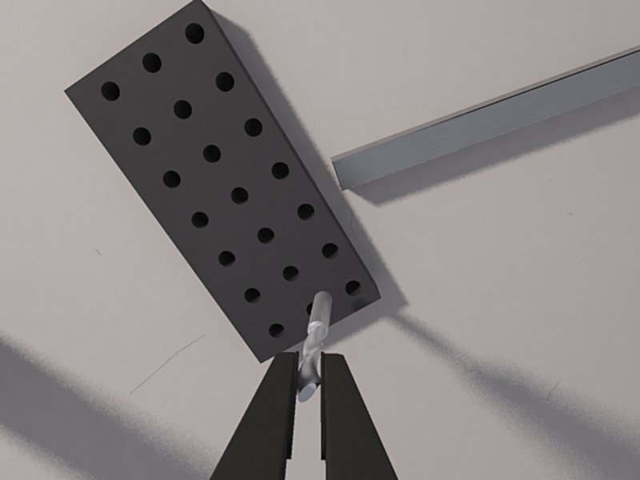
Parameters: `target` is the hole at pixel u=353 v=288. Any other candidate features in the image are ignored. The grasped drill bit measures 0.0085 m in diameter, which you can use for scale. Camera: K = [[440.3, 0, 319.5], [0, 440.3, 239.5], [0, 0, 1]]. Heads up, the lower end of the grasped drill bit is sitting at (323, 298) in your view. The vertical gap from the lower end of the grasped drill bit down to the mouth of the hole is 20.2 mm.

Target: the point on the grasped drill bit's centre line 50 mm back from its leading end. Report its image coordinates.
(314, 350)
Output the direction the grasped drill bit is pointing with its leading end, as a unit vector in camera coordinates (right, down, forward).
[0.07, -0.26, 0.96]
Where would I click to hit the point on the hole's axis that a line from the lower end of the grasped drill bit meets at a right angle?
(356, 303)
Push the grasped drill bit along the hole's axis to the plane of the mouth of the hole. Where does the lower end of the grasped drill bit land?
(322, 283)
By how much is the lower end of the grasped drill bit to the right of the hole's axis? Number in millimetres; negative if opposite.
-15.7
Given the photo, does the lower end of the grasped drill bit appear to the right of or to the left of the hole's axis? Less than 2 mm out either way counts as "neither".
left
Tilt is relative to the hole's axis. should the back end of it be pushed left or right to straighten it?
right
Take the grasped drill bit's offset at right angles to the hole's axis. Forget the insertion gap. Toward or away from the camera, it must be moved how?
Away from the camera
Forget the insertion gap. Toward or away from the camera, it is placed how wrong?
Too much toward the camera
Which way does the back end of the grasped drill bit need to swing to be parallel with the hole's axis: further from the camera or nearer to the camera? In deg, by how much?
further, 1 degree
